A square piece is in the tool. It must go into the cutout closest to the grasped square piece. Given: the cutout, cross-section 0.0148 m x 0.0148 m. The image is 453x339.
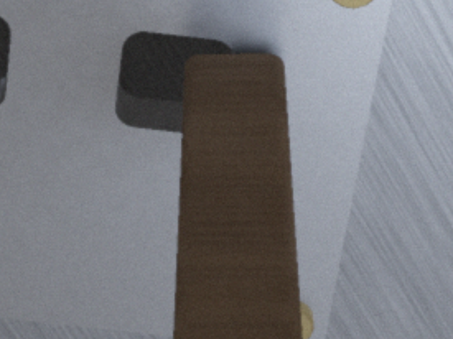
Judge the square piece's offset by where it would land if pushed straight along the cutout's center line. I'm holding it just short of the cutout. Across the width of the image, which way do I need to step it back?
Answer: To the left.
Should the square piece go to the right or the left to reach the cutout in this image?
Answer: The left
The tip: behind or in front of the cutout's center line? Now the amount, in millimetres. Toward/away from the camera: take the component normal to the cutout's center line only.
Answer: 0 mm
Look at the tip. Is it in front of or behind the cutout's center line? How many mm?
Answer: 0 mm
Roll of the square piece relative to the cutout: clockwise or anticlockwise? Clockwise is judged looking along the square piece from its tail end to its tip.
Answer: anticlockwise
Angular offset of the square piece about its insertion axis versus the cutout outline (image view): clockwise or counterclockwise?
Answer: counterclockwise
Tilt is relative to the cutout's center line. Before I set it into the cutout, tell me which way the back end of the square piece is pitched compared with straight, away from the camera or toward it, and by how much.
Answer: Away from the camera by 5°
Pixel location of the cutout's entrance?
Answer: (174, 84)
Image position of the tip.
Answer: (235, 94)
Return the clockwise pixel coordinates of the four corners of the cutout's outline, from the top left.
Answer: (124, 28), (237, 42), (222, 137), (112, 125)
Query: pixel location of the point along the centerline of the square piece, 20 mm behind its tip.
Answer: (236, 198)
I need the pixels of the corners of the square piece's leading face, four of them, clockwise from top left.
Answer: (184, 54), (284, 53), (284, 134), (186, 135)
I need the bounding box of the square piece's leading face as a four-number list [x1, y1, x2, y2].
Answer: [184, 53, 284, 135]
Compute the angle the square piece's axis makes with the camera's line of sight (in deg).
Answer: 37
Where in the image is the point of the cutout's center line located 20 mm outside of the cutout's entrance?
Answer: (168, 175)
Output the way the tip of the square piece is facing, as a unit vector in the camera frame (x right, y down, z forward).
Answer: [0.02, -0.43, 0.90]
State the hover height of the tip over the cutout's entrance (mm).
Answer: 2
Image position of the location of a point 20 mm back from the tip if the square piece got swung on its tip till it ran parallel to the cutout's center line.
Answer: (236, 188)
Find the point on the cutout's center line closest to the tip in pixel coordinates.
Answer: (173, 90)
